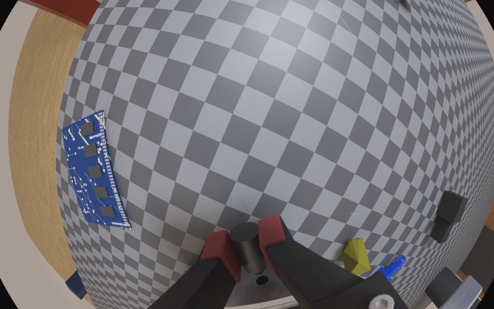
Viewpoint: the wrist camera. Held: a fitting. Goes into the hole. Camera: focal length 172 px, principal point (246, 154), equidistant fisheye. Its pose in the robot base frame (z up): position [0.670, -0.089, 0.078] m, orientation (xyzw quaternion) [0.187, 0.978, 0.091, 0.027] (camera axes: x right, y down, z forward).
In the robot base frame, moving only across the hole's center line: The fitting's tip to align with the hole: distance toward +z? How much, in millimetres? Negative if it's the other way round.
2
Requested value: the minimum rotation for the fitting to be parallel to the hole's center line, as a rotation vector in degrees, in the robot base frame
[1, 0, 6]
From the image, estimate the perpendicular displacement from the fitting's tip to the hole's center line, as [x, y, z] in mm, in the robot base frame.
[0.4, 0.0, 1.5]
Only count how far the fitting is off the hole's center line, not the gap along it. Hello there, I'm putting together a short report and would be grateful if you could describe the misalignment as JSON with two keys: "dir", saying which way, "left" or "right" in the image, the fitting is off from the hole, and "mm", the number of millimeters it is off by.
{"dir": "right", "mm": 1}
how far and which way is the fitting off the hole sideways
1 mm right
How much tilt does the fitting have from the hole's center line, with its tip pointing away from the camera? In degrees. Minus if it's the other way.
3.0
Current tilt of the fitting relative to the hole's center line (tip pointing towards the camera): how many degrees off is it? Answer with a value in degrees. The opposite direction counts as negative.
-3.0
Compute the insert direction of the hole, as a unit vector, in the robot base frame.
[0.03, 1.00, 0.00]
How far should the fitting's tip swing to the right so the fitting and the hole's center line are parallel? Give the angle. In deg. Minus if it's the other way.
5.0
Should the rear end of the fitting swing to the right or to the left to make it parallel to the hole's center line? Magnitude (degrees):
Left, 5.0°
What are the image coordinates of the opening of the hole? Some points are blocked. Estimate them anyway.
(262, 280)
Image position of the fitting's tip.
(258, 271)
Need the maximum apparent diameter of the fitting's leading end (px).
11 px
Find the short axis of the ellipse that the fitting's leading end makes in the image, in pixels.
8 px
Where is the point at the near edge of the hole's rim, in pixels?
(264, 283)
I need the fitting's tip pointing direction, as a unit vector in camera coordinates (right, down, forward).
[0.25, 0.95, 0.20]
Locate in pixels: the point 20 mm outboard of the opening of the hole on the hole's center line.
(248, 256)
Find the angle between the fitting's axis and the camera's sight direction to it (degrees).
40.2°
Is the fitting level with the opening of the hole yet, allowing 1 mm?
No
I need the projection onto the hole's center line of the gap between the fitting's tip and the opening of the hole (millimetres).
6 mm
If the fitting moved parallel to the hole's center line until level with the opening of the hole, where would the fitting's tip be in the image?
(262, 277)
